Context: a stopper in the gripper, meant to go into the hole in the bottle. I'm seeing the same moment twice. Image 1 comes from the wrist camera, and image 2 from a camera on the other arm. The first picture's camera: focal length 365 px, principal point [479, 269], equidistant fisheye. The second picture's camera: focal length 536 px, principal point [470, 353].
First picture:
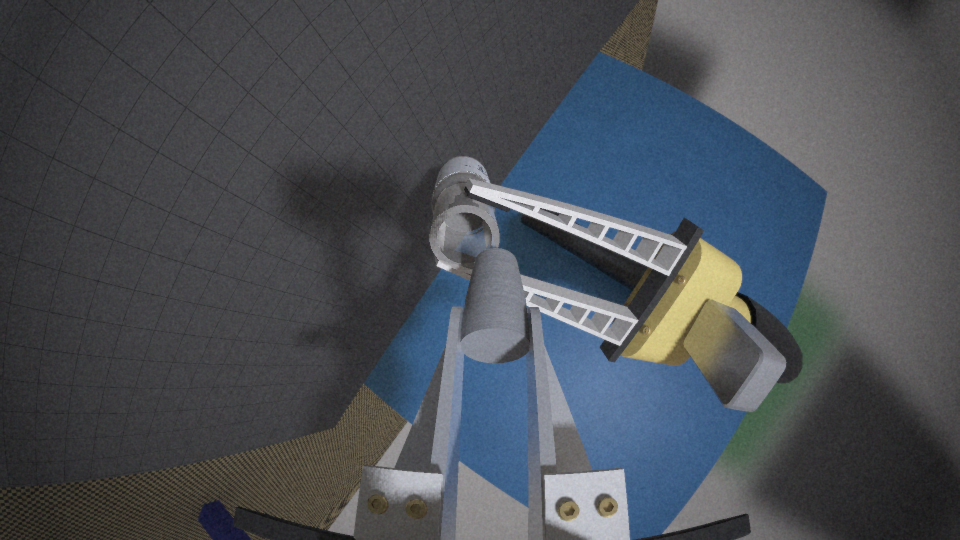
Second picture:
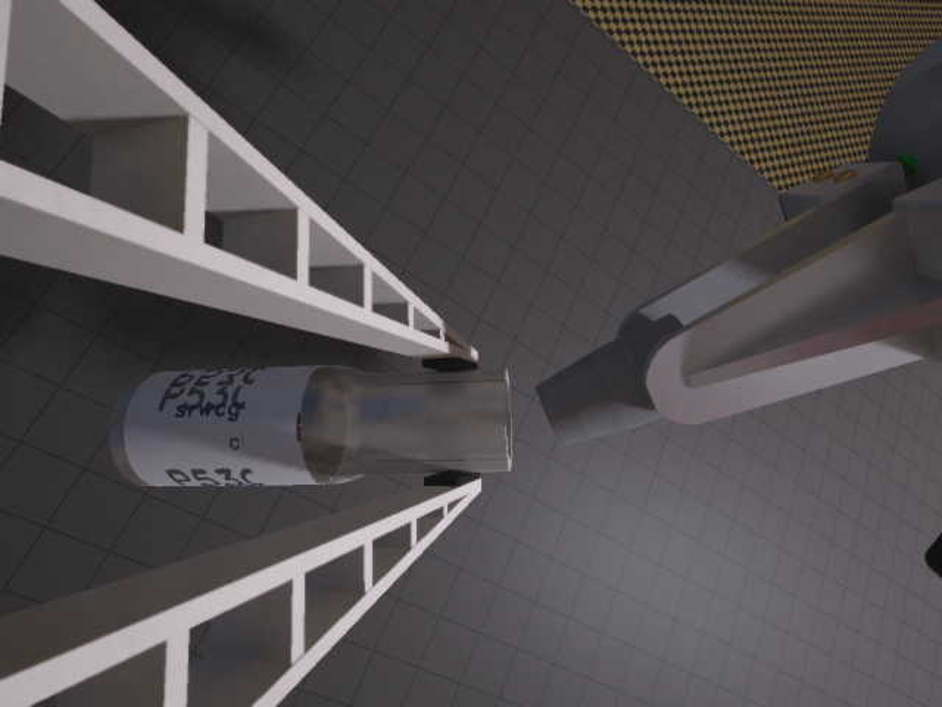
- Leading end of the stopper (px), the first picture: [495, 263]
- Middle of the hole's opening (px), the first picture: [464, 238]
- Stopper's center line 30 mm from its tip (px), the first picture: [495, 337]
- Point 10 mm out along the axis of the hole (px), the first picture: [465, 249]
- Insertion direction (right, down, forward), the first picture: [-0.05, -0.45, 0.89]
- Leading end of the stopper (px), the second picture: [548, 415]
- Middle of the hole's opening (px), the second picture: [508, 419]
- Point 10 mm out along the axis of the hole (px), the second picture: [548, 418]
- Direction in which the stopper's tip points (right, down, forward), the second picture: [-0.90, 0.41, 0.15]
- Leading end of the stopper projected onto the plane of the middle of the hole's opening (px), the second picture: [505, 416]
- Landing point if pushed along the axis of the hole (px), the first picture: [493, 251]
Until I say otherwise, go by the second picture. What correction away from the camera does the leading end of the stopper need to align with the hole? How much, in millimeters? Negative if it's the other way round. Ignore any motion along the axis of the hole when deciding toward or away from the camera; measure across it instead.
12
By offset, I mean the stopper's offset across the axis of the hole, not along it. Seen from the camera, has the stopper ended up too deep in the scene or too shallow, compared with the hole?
Too shallow
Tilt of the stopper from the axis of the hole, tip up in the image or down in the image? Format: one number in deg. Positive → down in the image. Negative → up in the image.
21.4
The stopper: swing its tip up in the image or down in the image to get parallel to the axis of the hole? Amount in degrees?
Up, 21.4°
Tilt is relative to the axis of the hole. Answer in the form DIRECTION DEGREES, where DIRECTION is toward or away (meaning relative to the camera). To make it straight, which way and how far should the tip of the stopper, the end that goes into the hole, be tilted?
toward 4.8
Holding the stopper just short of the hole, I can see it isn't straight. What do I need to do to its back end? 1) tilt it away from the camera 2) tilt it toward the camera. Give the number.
1
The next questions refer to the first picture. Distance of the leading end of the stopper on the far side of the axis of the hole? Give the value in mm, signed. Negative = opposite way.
7
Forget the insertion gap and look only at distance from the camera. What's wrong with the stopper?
Too far from the camera.
